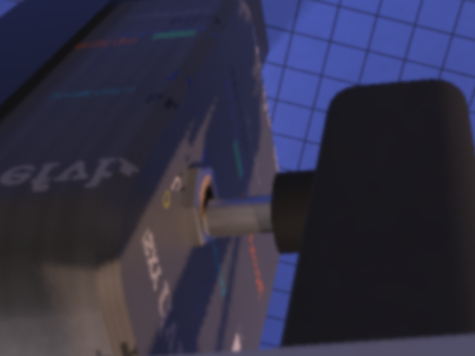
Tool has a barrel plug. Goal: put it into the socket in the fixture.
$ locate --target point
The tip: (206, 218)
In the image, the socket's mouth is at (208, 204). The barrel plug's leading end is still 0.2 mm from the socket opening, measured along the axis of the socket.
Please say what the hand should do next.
Move the barrel plug 2 mm up in the image and 2 mm away from the camera. Then push it straight in.
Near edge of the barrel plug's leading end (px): (202, 219)
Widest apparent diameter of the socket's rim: 40 px
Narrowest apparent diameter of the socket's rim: 11 px
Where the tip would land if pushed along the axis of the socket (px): (205, 218)
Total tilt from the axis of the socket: 0.1°
